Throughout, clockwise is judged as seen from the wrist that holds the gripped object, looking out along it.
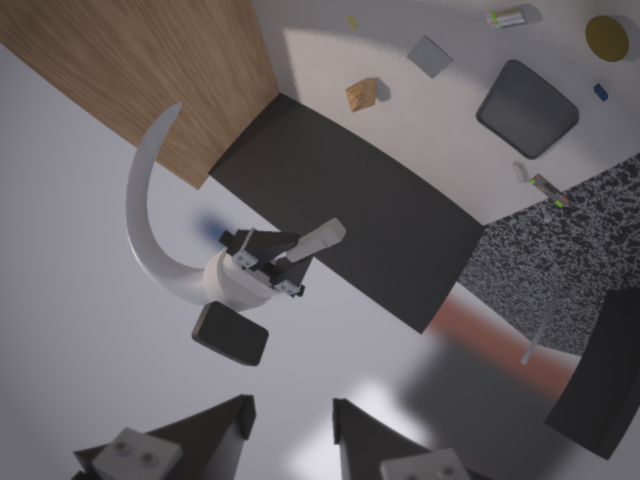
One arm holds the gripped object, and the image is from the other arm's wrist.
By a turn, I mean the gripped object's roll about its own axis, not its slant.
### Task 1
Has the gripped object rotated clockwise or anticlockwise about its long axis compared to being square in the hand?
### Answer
anticlockwise
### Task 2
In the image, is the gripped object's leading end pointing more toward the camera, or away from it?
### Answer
toward
